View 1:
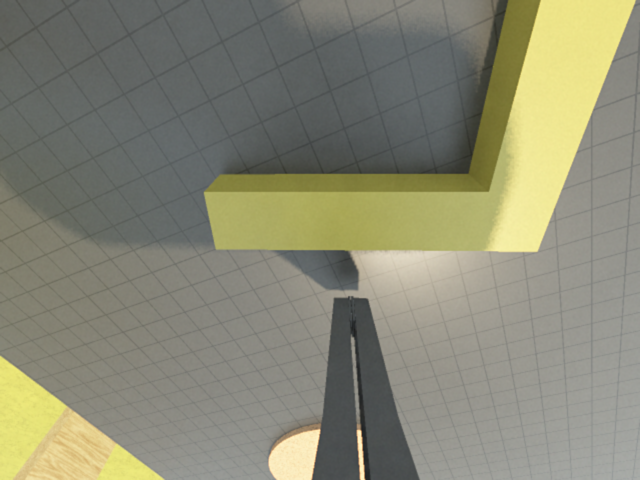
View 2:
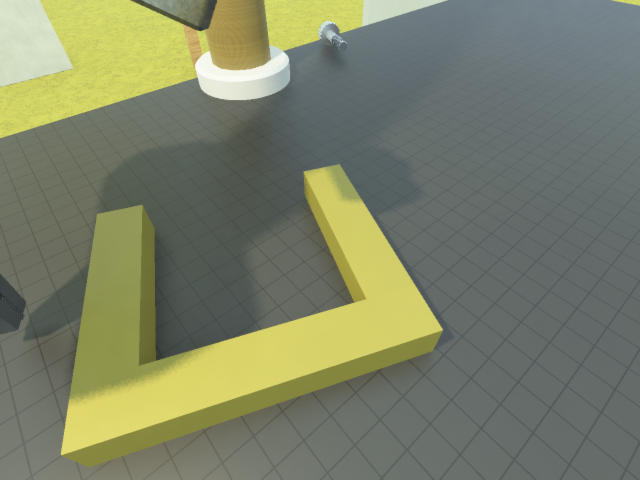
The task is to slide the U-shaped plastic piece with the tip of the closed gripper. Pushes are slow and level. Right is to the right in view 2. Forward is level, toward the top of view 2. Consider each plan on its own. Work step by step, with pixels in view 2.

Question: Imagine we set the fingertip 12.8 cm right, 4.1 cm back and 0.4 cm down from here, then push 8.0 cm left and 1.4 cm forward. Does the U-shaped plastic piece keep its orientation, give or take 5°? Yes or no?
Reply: Center of mass: (252, 297)
Path: (292, 420) to (96, 385)
Looking along the push, its line passes 4.9 cm left of the center of mass.
Pushing on the left turns it clockwise.
Answer: No

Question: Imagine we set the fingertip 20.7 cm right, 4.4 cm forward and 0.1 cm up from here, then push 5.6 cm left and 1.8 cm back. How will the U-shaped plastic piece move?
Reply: Center of mass: (252, 297)
Path: (450, 242) to (344, 271)
Looking along the push, its line passes 0.2 cm left of the center of mass.
That leaves almost no lever to turn it.
Answer: It slides along with almost no turn.
